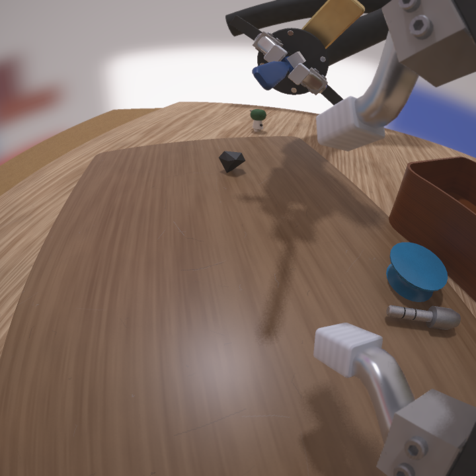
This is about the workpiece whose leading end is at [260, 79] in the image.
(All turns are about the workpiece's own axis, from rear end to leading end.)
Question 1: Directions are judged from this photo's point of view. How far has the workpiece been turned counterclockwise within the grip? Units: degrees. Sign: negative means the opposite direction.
-16
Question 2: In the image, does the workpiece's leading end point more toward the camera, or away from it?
toward
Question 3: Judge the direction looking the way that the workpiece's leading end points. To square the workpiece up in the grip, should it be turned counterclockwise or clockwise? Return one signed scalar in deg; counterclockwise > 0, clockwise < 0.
-16
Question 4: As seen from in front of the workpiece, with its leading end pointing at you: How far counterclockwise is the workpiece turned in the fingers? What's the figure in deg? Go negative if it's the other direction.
-16
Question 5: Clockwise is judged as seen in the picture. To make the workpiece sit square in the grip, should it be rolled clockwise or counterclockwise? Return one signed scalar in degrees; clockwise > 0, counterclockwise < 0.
-16
